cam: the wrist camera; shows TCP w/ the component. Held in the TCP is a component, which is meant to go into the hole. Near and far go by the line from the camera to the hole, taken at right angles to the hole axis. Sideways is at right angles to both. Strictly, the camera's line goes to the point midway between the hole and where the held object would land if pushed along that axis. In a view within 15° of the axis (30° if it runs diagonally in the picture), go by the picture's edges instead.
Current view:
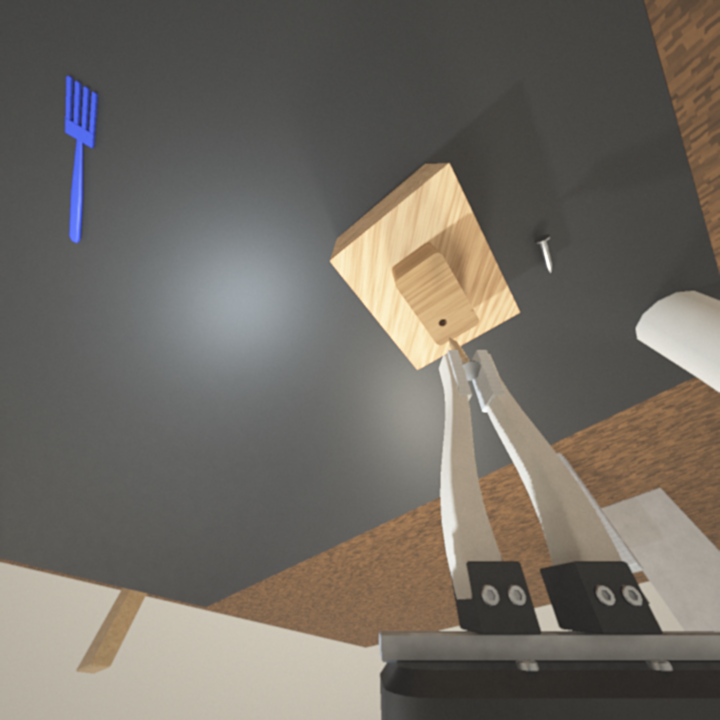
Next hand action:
Swing the component's rear end 2.4 deg left, pivoting on its tip. Move the component 0.8 mm right and 1.2 mm toward the camera. Then push it straight in.
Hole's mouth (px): [442, 322]
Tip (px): [449, 337]
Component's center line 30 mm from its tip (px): [465, 363]
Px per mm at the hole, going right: 1.5
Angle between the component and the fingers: 15.6 deg
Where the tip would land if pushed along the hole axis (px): [442, 324]
